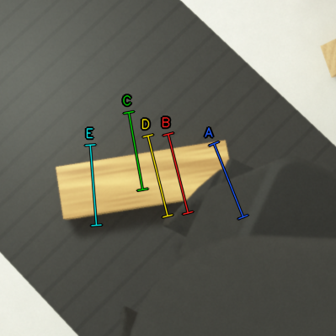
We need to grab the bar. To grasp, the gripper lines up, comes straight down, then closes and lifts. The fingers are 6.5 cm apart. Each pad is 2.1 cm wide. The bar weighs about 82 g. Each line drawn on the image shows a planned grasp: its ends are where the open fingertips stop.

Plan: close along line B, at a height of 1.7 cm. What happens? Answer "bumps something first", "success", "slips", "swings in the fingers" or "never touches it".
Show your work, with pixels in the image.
Open fingertips: (168, 134) and (187, 212)
Way in: clear.
The fingers overlap it by 0.9 cm from their tips.
Width at the pads: 4.0 cm
Once gripped, the pads press on it head-on.
Weight: about 82 g
Center of mass: (143, 181), 2.8 cm horizontally from the middle of where it's gripped
The pads can hold that.
Answer: success
